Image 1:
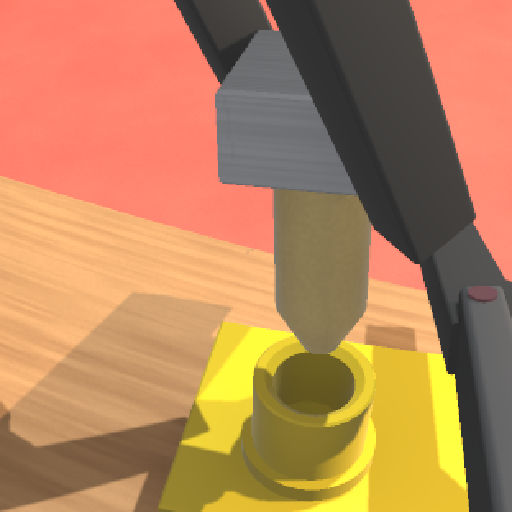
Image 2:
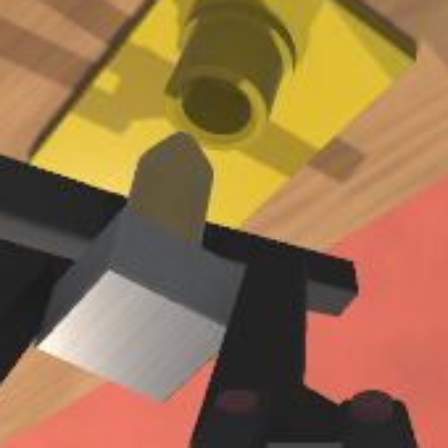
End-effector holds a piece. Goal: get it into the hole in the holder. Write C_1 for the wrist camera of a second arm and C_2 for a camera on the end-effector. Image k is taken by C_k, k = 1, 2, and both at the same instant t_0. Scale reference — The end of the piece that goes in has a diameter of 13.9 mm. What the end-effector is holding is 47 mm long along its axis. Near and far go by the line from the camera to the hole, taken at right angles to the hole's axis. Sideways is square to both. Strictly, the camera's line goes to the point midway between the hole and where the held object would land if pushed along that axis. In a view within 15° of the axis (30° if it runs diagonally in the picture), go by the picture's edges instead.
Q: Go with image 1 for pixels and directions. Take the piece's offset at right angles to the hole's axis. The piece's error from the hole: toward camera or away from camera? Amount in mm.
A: Toward camera, 3.4 mm.
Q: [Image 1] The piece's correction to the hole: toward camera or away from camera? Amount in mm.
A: Away from camera, 3.4 mm.
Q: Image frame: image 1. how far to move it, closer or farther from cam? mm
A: farther, 3.4 mm
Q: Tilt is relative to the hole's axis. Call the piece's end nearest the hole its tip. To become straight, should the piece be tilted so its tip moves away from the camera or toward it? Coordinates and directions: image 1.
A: It should be tilted so its tip moves away from the camera.
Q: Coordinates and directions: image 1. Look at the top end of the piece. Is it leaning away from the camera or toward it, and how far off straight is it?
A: Away from the camera, 6 degrees
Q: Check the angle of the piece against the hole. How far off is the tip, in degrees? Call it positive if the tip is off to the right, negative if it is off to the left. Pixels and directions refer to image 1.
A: +4°
